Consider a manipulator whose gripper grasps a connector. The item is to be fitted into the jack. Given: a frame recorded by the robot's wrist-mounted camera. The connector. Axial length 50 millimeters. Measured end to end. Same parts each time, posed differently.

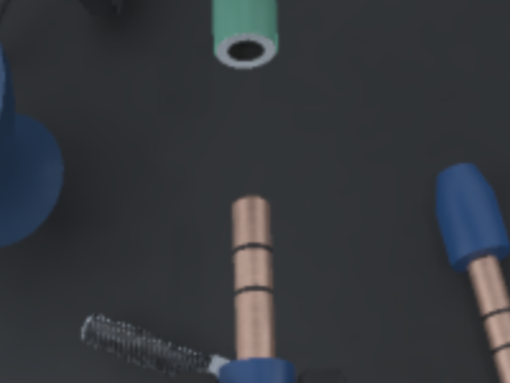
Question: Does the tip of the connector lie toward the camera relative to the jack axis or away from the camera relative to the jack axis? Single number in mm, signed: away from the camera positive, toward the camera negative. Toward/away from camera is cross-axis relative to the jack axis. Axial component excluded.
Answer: 0.0
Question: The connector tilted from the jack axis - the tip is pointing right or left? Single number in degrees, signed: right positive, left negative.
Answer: 0
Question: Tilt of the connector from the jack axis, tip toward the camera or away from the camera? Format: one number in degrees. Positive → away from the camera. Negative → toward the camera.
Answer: 0
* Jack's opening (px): (245, 50)
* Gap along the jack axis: 28.6 mm

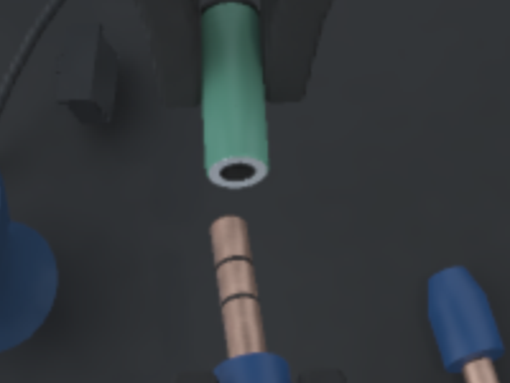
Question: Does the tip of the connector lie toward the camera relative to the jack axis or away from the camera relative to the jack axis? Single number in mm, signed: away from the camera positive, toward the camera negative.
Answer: 0.0
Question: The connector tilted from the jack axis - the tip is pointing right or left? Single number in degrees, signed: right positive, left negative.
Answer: -5
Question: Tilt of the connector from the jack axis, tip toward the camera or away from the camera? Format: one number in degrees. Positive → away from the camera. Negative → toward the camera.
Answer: 8
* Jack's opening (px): (237, 172)
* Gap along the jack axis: 9.9 mm

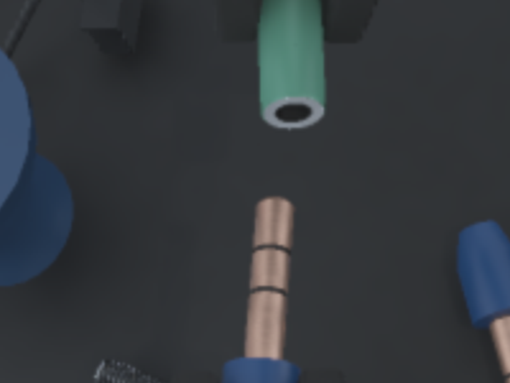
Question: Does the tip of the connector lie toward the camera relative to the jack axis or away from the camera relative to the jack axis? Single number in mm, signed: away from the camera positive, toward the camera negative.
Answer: -0.5
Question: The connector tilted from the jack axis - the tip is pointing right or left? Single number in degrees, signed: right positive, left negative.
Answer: 6
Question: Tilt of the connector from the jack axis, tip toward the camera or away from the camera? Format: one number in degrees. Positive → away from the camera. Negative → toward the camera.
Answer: 1
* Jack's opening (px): (293, 112)
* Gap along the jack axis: 16.9 mm

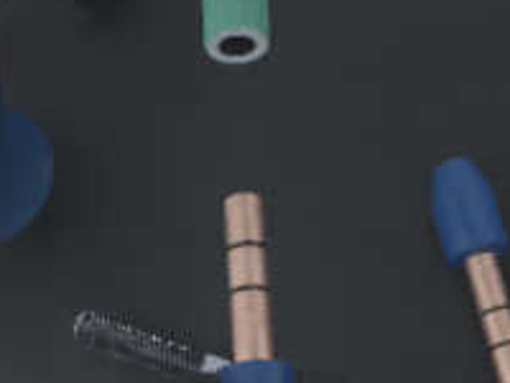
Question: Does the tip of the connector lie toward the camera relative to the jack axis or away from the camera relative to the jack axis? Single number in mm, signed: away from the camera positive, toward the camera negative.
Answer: 1.5
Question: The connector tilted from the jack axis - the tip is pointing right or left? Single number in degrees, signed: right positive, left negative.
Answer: -2
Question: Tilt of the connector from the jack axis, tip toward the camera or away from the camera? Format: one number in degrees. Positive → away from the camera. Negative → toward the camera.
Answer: -3
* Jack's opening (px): (237, 46)
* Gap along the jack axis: 27.1 mm

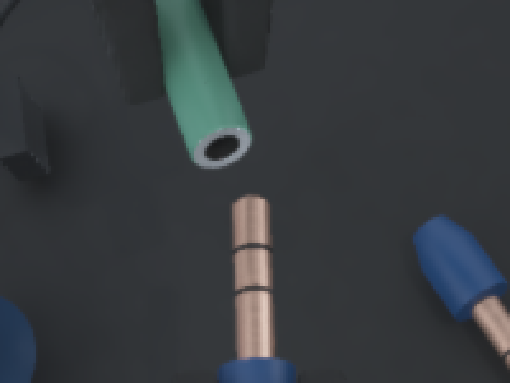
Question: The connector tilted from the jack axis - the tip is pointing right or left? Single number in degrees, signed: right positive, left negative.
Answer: 17
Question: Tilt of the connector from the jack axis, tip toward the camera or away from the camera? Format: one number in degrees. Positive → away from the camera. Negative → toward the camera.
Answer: -5
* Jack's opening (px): (222, 148)
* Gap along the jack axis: 11.9 mm
